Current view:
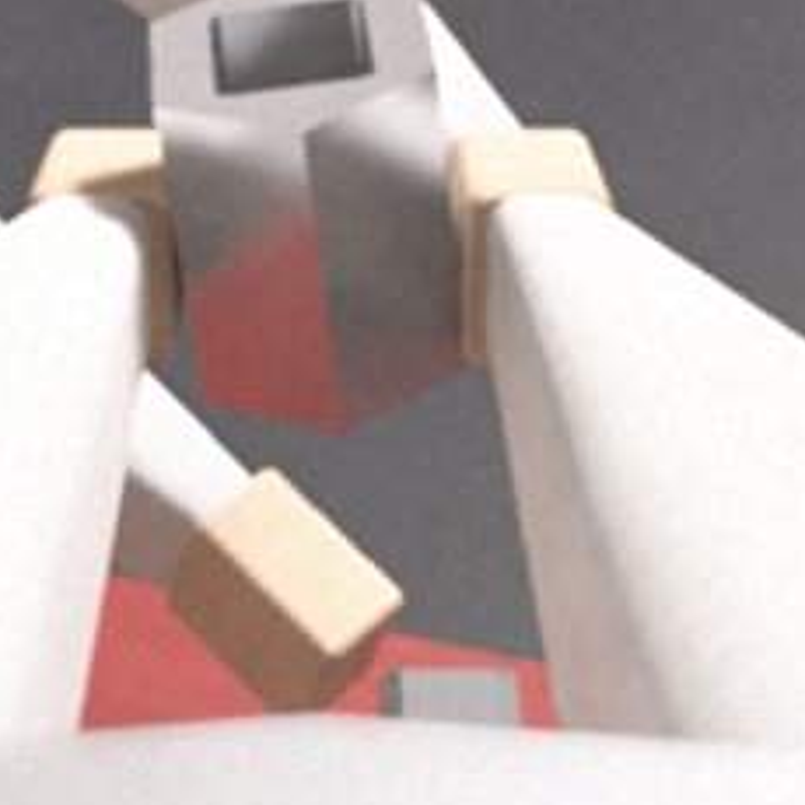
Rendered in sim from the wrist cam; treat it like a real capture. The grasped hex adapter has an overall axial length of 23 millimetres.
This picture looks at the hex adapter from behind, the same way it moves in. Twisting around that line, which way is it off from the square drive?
Counterclockwise.
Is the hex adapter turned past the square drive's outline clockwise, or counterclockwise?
counterclockwise
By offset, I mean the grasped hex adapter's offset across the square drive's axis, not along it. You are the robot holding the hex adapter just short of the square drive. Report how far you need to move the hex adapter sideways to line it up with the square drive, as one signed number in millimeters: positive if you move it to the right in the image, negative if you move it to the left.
+9 mm
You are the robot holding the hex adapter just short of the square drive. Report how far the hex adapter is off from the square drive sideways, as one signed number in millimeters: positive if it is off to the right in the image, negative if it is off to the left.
-9 mm
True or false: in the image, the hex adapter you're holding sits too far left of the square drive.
True
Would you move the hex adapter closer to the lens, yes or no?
Yes
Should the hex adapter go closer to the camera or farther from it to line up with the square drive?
Closer
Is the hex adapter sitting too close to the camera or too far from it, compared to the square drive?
Too far
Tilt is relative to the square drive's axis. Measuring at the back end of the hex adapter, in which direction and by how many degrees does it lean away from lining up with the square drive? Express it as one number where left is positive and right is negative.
+6°
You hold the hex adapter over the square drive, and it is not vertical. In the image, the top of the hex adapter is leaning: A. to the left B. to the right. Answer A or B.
A
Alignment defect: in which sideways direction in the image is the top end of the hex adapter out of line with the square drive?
Left
